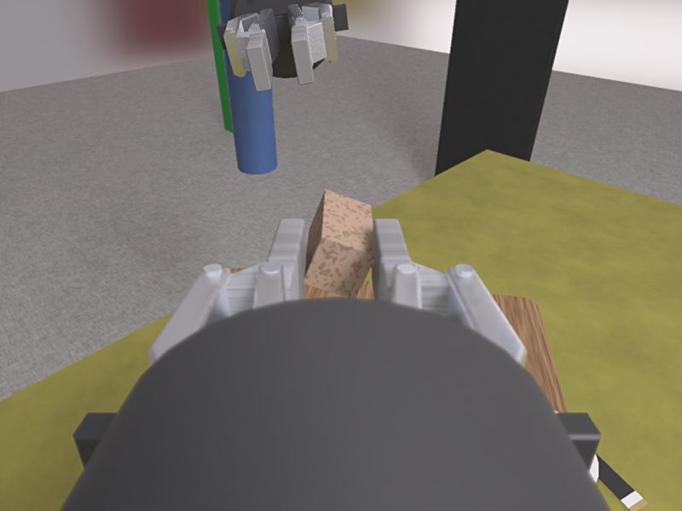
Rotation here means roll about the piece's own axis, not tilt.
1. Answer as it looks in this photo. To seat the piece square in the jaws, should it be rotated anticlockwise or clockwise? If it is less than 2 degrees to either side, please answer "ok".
Anticlockwise

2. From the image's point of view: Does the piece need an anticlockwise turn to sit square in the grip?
Yes
